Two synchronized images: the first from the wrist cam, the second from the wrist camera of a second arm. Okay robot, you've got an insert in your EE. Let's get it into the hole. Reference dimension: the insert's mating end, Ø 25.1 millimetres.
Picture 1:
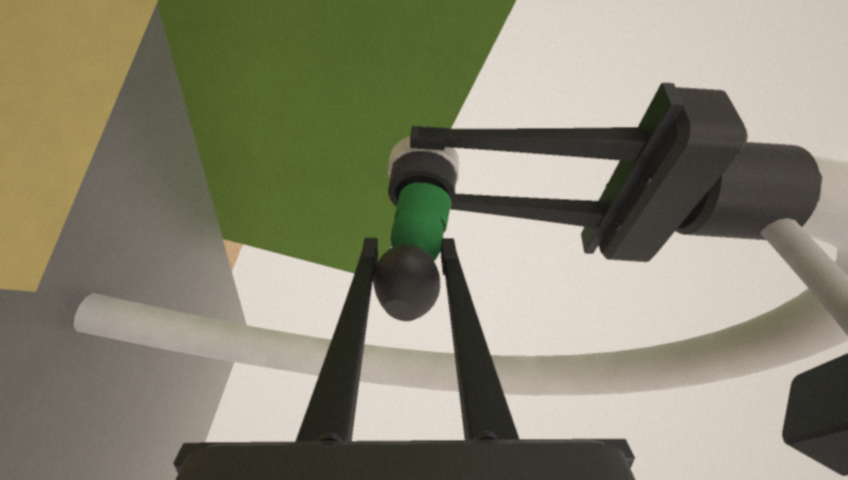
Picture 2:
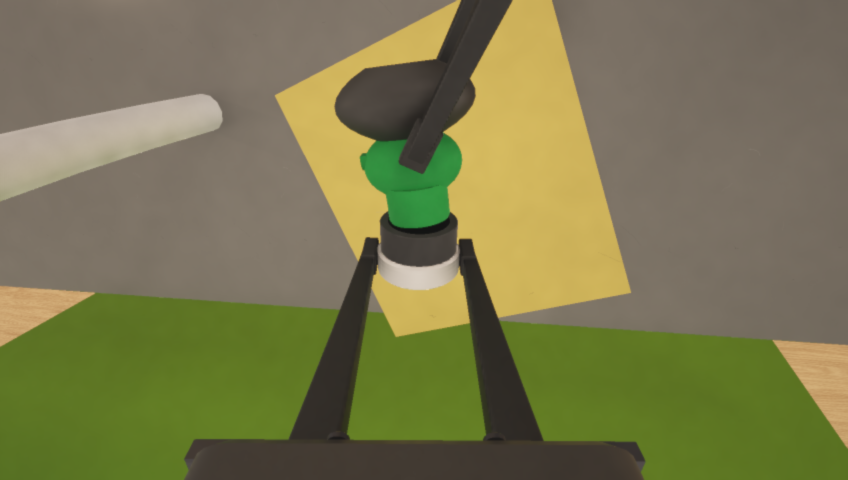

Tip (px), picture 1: (425, 198)
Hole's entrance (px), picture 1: (421, 194)
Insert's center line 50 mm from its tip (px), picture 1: (405, 292)
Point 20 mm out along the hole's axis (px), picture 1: (418, 226)
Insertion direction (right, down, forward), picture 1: [0.07, -0.81, 0.58]
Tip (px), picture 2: (420, 217)
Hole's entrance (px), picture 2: (418, 219)
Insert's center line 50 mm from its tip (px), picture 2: (403, 89)
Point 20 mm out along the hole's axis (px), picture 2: (419, 174)
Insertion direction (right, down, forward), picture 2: [-0.02, 0.86, 0.50]
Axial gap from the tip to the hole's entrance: 2.2 mm
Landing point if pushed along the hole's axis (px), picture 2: (420, 222)
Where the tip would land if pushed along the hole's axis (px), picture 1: (426, 194)
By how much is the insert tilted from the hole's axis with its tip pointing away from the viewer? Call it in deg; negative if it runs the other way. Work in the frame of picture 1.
-8
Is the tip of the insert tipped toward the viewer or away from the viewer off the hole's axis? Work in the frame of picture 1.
Toward
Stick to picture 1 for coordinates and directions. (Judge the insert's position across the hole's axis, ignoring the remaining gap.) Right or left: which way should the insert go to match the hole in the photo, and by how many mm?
Left, 2.3 mm
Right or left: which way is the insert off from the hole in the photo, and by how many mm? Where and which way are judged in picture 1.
Right, 2.3 mm
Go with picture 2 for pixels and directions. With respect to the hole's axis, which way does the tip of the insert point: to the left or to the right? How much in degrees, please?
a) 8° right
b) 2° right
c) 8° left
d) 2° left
a
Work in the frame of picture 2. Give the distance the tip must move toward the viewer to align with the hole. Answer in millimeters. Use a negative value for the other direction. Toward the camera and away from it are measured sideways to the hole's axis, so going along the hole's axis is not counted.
-2.3
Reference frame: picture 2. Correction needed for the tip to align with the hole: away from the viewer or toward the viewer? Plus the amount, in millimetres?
Away, 2.3 mm
